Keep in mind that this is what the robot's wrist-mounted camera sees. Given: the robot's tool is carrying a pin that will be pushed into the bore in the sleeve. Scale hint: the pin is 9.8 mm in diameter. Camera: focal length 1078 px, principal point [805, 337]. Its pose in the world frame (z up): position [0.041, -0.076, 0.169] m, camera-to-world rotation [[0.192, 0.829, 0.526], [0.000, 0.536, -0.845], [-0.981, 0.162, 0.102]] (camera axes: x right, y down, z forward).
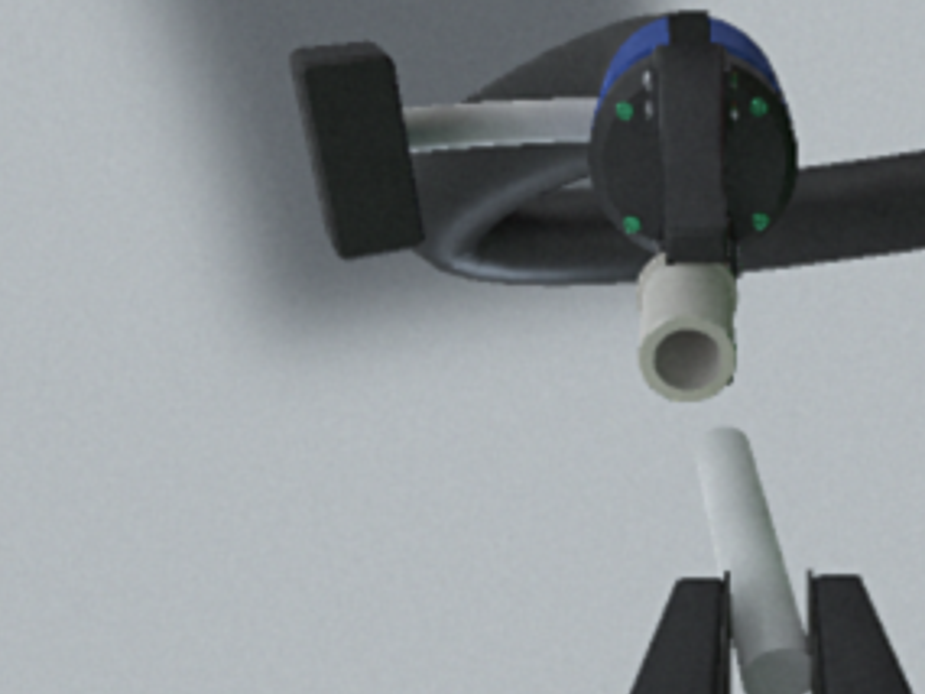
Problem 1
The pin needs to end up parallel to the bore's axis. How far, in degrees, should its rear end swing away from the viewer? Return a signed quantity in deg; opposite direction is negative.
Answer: 0
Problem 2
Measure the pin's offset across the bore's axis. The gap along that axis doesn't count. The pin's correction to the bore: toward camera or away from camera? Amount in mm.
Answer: Toward camera, 10.9 mm.
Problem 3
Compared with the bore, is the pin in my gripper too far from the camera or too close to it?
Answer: It's too far from the camera.
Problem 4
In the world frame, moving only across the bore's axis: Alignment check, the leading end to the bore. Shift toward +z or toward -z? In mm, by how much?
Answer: +z, 3.4 mm
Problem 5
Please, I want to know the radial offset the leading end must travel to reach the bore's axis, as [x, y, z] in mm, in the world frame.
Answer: [-11.8, -0.9, 3.4]
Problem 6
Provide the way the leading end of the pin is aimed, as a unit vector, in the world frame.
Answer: [0.09, -0.97, 0.21]
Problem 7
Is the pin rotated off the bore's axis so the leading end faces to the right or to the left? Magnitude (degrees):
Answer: Left, 5°
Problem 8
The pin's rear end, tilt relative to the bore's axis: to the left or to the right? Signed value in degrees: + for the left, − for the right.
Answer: -5
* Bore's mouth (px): [687, 360]
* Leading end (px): [722, 450]
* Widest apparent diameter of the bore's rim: 69 px
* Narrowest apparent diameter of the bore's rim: 61 px
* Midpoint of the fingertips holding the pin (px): [768, 607]
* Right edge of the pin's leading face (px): [750, 447]
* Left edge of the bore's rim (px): [653, 361]
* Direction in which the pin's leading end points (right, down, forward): [-0.19, -0.41, 0.89]
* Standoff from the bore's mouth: 14.6 mm
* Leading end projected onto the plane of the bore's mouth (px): [720, 410]
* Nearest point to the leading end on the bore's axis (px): [688, 397]
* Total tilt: 5°
